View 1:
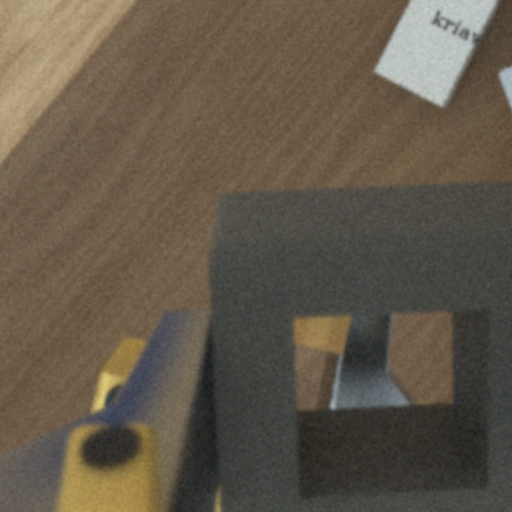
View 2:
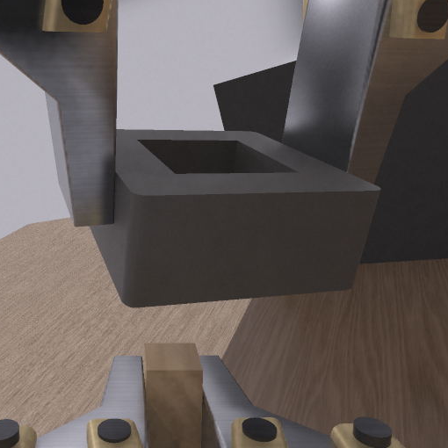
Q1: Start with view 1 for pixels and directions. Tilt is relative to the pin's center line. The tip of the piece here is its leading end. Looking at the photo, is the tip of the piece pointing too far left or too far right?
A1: It's pointing too far left.
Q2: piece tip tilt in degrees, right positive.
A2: -2
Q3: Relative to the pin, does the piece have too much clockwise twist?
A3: No.
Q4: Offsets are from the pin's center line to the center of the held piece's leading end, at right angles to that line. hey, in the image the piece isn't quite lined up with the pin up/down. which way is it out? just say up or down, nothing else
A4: up
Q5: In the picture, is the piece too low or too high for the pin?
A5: It's too high in the picture.
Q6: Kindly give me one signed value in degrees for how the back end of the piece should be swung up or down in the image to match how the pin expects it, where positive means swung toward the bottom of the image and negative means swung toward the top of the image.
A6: -11°
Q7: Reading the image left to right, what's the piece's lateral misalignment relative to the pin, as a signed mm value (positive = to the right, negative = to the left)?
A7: +5.6 mm
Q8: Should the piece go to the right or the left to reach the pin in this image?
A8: The left
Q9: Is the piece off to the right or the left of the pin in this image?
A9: The right
